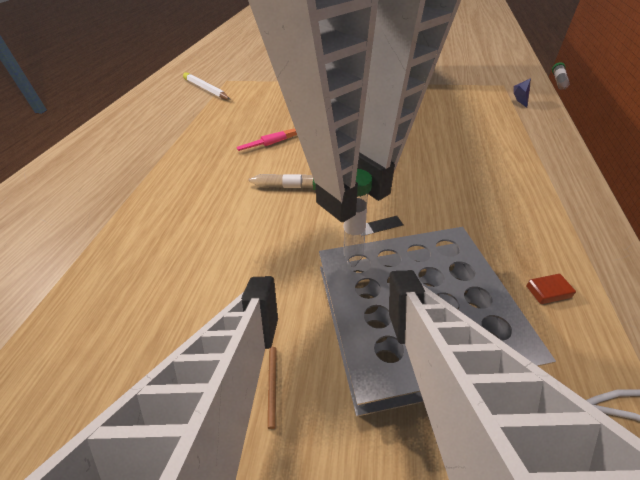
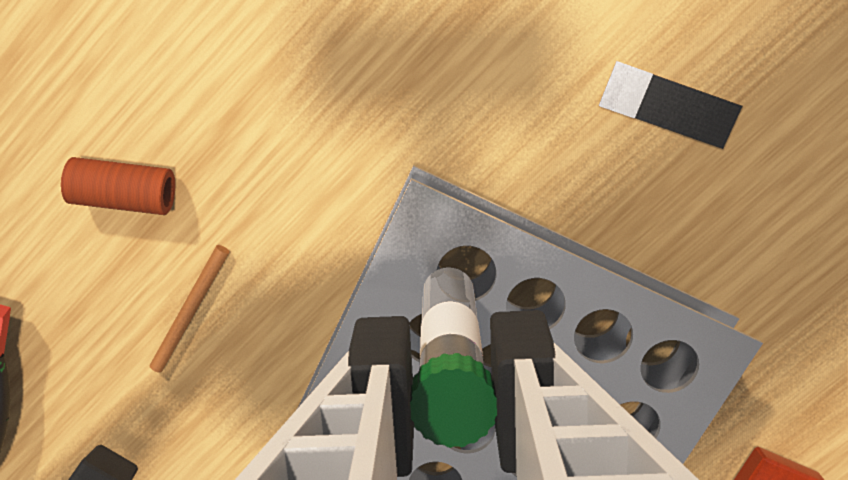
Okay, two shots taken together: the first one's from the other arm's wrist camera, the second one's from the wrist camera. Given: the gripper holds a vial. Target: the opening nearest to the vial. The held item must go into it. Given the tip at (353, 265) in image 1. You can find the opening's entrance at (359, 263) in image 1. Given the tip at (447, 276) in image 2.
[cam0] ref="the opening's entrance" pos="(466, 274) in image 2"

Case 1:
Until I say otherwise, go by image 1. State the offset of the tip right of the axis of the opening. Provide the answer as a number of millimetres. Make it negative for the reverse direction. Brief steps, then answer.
Tip at (353, 265), opening at (359, 263)
Gap along the axis ≈ 1.3 mm
Pushed straight in, it lands at (353, 266)
Its miss has a component of 5.6 px left
Scale that way ≈ 1.69 px/mm
Offset = 5.6 / 1.69 = 3.3 mm
=> -3.3

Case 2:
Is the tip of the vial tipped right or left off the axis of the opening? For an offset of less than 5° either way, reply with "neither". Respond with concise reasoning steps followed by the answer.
Tip at (353, 265)
50 mm back along its center line: (355, 199)
If it were straight, that would be at (355, 199)
The difference has a component of 0.0 px left
At about 2.05 px/mm, that's 0.0 / 2.05 = 0.0 mm
Its rear end leans asin(0.0 / 50) = 0° that way
=> neither

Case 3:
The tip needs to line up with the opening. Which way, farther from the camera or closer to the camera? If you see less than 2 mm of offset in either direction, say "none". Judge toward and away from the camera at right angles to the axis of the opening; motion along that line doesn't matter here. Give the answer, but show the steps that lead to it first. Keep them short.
Image 1: tip at (353, 265), opening at (359, 263)
Image 2: tip at (447, 276), opening at (466, 274)
Let g be the gap along the axis, d the offset away from image 1's camera, and s the offset to the right in image 1
s ≈ -3.3 mm
In image 1 it looks -1.5 mm out along the axis: 0.65 g + 0.76 d + 0.01 s = -1.5
In image 2 it looks 0.0 mm out along the axis: 0.34 g - 0.62 d + 0.71 s = 0.0
Solving: g = 1.3 mm, d = -3.1 mm
=> Farther
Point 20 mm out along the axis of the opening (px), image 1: (360, 239)
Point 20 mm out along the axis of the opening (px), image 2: (469, 305)
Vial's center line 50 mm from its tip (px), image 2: (452, 372)
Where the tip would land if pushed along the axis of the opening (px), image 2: (447, 274)
